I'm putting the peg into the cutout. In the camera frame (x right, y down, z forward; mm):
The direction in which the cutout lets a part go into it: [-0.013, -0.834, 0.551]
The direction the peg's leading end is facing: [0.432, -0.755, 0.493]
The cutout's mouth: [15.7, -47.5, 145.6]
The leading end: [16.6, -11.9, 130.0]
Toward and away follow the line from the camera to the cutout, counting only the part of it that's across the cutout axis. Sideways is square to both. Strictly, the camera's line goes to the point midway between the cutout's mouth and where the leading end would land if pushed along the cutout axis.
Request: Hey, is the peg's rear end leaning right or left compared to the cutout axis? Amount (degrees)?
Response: 26° left

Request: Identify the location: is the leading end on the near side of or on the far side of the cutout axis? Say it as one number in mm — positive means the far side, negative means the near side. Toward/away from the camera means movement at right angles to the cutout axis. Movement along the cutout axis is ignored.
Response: 6.7

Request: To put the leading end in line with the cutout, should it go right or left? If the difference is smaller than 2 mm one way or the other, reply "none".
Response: none
